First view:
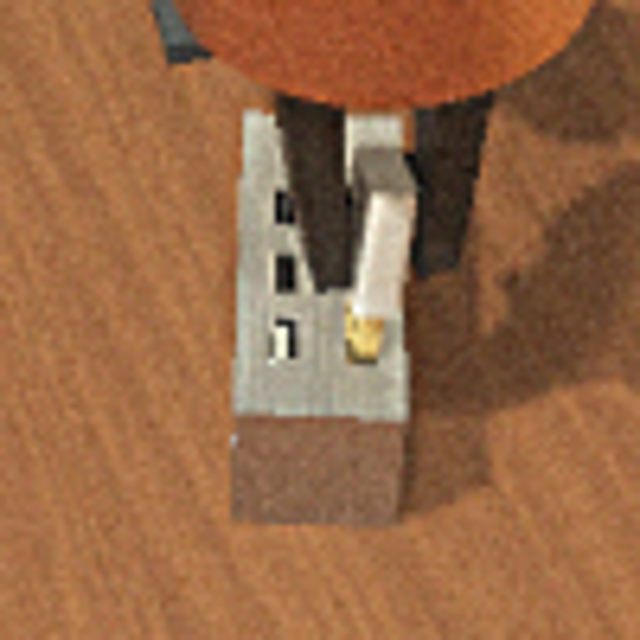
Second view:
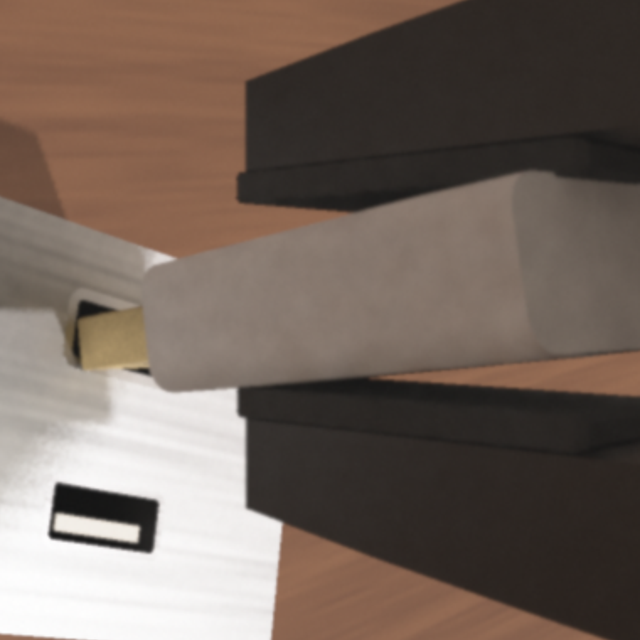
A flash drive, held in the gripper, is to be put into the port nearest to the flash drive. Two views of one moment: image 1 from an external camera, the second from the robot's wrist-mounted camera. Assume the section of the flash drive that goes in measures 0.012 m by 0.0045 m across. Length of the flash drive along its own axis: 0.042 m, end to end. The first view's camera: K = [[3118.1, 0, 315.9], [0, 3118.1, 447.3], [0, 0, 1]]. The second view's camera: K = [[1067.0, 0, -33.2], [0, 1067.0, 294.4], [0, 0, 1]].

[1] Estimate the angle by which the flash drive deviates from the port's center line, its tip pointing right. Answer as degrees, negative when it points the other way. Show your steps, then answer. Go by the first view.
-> Tip at (361, 339)
30 mm back along its center line: (378, 220)
If it were straight, that would be at (369, 226)
The difference has a component of 7.8 px right
At about 5.01 px/mm, that's 7.8 / 5.01 = 1.6 mm
Its back end leans asin(1.6 / 30) = 3° that way, so its tip points left
=> -3
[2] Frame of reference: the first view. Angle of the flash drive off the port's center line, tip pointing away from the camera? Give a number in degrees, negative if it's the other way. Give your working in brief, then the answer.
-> If it were straight, the flash drive would be seen about 48° from end-on
It's seen about 53° from end-on
Its back end leans 53 - 48 = 5° farther from the camera, so its tip points closer to the camera
=> -5
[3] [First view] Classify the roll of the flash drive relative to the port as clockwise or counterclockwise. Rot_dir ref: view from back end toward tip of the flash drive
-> counterclockwise
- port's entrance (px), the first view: (361, 341)
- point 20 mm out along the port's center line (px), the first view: (367, 267)
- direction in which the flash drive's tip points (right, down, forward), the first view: [-0.10, 0.77, 0.63]
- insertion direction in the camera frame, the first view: [-0.05, 0.72, 0.69]
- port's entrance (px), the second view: (128, 341)
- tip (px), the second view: (133, 342)
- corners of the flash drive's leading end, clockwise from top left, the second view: (76, 318), (181, 316), (186, 364), (80, 370)
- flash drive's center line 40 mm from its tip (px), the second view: (578, 268)
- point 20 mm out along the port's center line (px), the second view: (313, 332)
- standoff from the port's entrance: 0.7 mm
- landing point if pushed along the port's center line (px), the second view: (127, 342)
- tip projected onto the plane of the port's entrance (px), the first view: (360, 341)
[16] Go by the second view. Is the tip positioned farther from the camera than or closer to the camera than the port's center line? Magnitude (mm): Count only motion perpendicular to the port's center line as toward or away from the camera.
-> 0.0 mm
